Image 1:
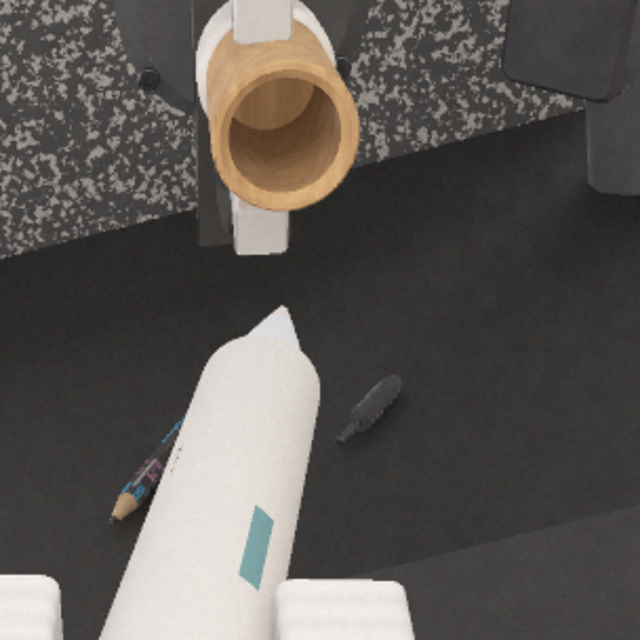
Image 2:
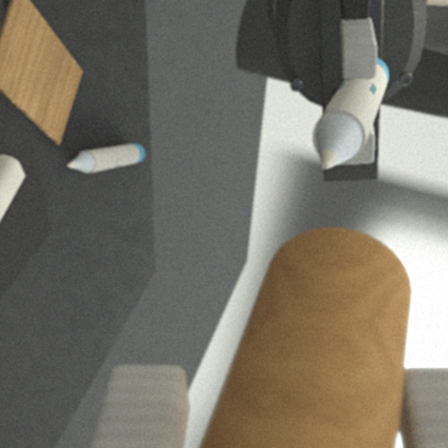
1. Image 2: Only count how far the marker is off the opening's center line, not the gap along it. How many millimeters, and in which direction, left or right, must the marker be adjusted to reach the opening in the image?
8.3 mm, right
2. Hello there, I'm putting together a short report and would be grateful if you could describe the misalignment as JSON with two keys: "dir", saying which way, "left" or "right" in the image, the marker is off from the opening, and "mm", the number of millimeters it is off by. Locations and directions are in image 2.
{"dir": "left", "mm": 8.3}
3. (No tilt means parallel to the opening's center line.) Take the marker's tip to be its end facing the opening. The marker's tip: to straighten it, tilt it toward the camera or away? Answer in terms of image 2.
Away, by 10°.
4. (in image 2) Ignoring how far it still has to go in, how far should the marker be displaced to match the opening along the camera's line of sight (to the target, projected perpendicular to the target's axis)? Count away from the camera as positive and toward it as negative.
-5.6 mm
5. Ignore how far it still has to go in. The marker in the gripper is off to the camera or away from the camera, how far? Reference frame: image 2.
Away from the camera, 5.6 mm.
